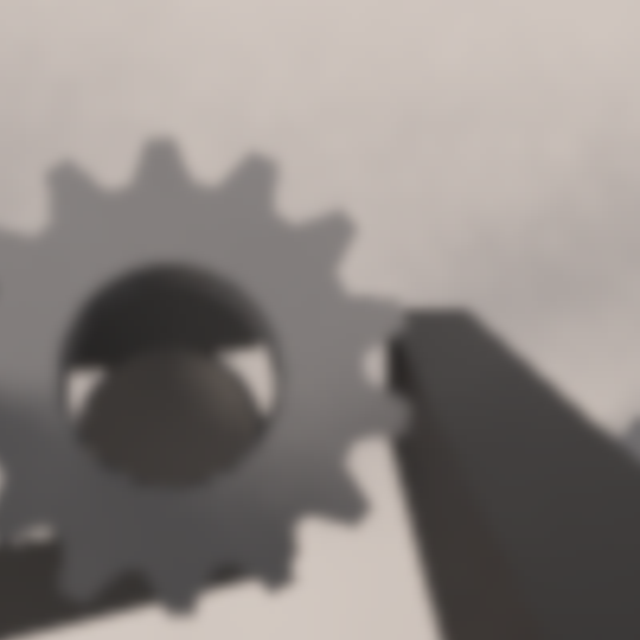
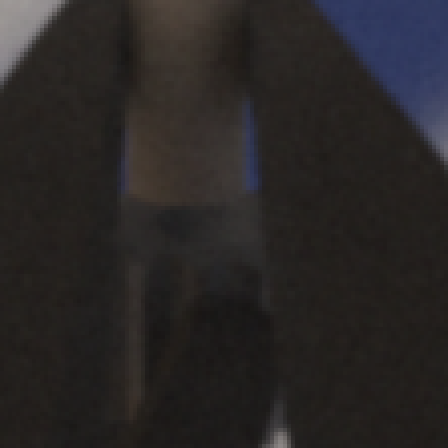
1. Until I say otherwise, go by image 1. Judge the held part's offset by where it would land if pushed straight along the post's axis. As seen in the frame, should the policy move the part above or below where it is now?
Below
